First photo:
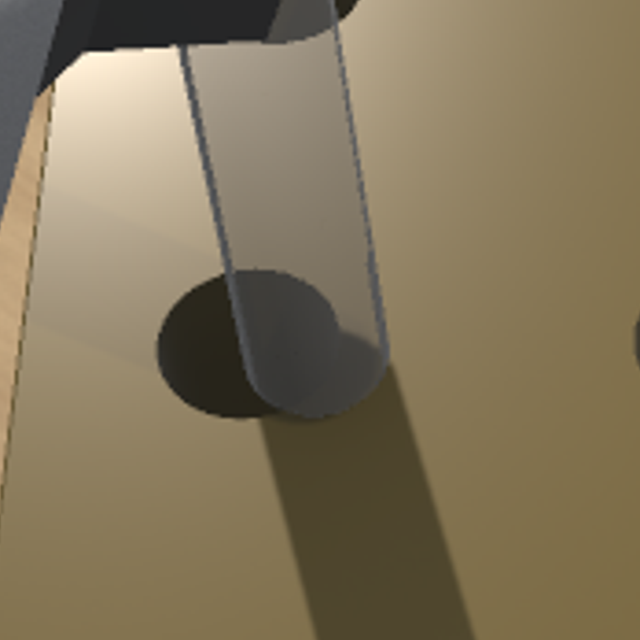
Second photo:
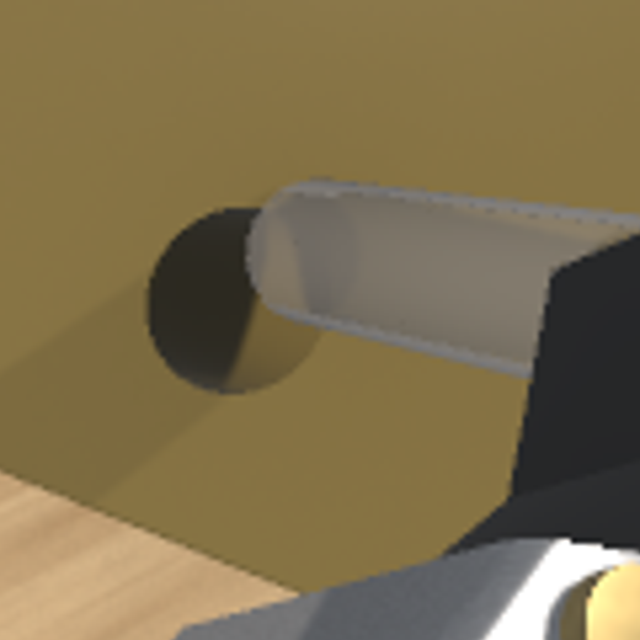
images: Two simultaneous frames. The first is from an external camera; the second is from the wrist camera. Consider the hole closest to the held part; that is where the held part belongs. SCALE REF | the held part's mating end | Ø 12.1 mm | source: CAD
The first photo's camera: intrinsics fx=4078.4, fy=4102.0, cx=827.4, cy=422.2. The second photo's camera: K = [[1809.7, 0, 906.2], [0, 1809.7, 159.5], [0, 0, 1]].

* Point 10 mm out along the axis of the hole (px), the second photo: (294, 313)
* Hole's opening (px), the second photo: (241, 300)
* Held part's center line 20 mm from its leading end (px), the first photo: (291, 216)
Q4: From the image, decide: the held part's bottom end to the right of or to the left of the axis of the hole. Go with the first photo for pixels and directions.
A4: Right
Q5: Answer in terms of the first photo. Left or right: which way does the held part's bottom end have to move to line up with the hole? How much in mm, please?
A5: 5.4 mm left
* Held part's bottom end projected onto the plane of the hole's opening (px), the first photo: (319, 370)
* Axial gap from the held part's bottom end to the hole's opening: 1.1 mm
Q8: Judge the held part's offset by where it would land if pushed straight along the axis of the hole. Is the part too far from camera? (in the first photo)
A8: No
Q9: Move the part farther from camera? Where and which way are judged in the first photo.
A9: Yes
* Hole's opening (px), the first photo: (248, 343)
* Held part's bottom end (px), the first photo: (318, 362)
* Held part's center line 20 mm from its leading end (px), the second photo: (429, 271)
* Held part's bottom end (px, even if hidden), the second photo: (312, 250)
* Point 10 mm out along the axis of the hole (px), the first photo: (233, 272)
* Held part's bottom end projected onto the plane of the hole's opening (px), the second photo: (306, 249)
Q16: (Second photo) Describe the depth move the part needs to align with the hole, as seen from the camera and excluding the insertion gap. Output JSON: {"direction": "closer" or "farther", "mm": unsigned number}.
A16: {"direction": "closer", "mm": 4.4}
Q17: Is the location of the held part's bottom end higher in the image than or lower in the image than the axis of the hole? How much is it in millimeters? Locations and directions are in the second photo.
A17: 5.2 mm higher
